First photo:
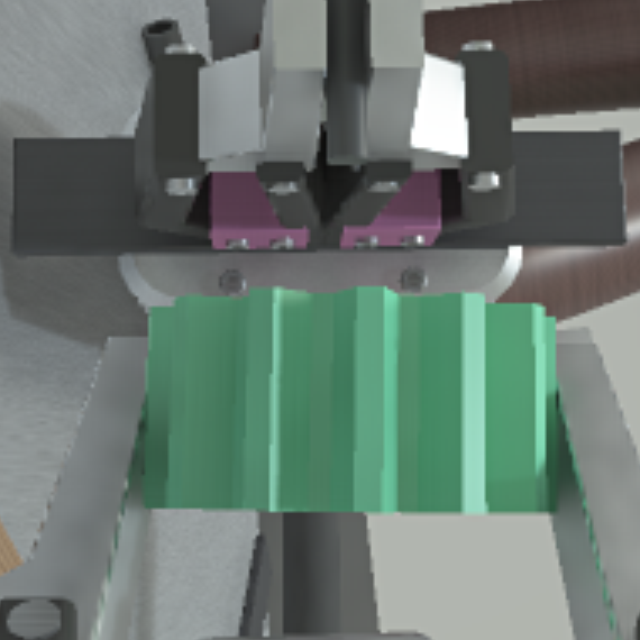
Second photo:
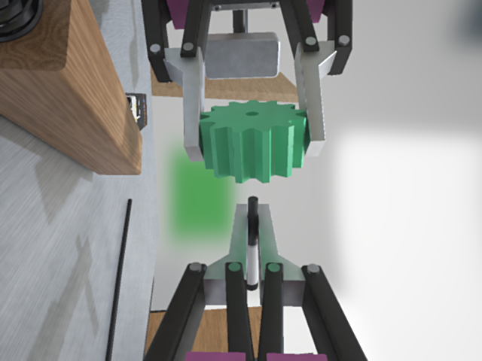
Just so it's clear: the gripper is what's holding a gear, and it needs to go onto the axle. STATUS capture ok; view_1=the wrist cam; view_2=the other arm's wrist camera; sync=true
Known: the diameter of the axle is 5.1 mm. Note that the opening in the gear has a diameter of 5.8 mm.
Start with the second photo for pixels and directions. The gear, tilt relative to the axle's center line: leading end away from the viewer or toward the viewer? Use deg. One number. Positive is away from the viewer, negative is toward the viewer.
0

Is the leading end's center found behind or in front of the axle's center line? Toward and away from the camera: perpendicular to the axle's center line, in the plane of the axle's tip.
Behind

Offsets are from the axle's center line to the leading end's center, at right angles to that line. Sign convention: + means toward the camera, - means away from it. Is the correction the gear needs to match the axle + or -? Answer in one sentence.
The correction is +.

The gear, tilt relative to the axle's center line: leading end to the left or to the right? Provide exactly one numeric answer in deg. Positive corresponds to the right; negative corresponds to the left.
2

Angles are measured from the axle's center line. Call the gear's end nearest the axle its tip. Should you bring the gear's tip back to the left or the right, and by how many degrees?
The left, 2°

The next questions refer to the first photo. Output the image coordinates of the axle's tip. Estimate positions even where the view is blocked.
[347, 160]

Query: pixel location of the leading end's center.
[352, 316]

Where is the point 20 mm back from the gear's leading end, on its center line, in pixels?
[349, 493]

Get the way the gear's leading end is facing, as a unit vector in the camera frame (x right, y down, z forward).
[0.02, -0.98, 0.19]

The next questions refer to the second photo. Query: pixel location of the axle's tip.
[253, 198]

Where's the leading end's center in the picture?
[253, 159]

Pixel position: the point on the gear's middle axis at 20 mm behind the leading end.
[252, 117]

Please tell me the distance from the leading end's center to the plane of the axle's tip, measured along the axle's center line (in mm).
19 mm

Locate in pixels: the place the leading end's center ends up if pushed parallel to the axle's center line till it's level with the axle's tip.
[252, 194]

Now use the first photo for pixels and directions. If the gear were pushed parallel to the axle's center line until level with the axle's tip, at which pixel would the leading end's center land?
[347, 152]
